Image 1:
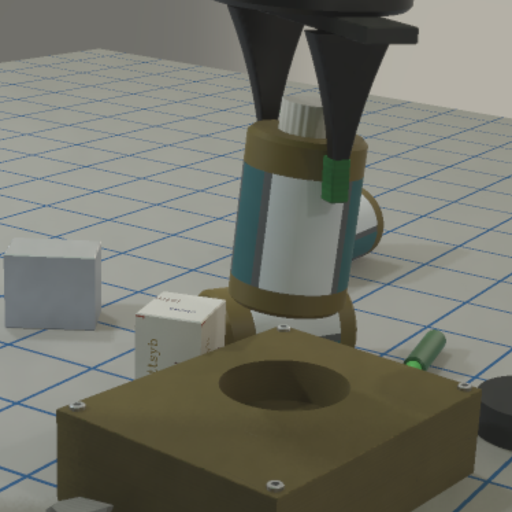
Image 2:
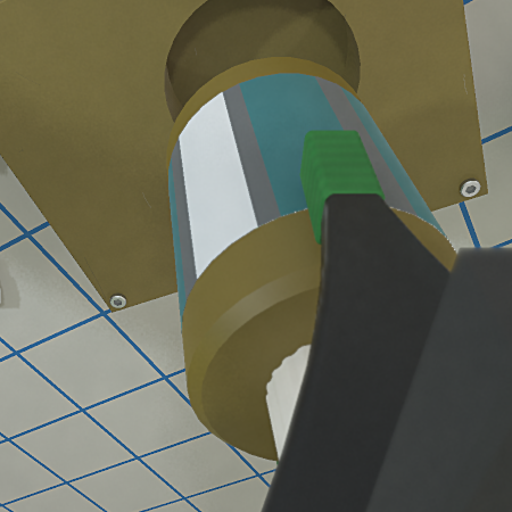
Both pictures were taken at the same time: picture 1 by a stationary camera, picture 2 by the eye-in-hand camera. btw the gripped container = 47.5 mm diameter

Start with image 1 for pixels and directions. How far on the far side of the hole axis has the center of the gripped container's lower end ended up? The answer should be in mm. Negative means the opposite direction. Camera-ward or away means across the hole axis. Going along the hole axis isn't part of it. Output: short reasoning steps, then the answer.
Image 1: leading end at (286, 301), hole at (285, 384)
Image 2: leading end at (266, 152), hole at (261, 84)
Let g be the gap along the axis, d the offset away from image 1's camera, and s the offset to the right in image 1
s ≈ -1.1 mm
In image 1 it looks 33.4 mm out along the axis: 0.92 g + 0.38 d = 33.4
In image 2 it looks 15.3 mm out along the axis: 0.41 g - 0.67 d + 0.62 s = 15.3
Solving: g = 36.8 mm, d = -1.3 mm
=> -1.3
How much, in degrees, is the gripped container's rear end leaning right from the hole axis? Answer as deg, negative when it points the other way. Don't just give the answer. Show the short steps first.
Leading end at (286, 301)
50 mm back along its center line: (302, 180)
If it were straight, that would be at (292, 180)
The difference has a component of 10.0 px right
At about 2.56 px/mm, that's 10.0 / 2.56 = 3.9 mm
Its rear end leans asin(3.9 / 50) = 4° that way, so its leading end points left
=> 4
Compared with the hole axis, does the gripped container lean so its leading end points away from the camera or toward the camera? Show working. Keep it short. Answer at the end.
If it were straight, the gripped container would be seen about 71° from end-on
It's seen about 73° from end-on
Its rear end leans 73 - 71 = 2° away from the camera, so its leading end points toward the camera
=> Toward
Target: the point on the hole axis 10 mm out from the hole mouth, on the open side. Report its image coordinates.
(286, 361)
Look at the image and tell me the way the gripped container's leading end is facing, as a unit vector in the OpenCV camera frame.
[-0.16, 0.95, 0.28]
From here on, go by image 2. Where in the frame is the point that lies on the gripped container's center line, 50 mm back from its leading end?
(314, 297)
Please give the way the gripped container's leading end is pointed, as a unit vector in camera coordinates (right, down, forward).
[-0.08, -0.66, 0.74]
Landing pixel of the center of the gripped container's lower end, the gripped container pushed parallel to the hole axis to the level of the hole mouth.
(255, 87)
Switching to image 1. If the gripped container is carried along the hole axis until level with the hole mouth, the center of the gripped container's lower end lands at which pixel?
(282, 385)
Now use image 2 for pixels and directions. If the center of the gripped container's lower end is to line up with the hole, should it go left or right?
Right
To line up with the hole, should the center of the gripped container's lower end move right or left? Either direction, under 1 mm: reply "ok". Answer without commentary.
Right
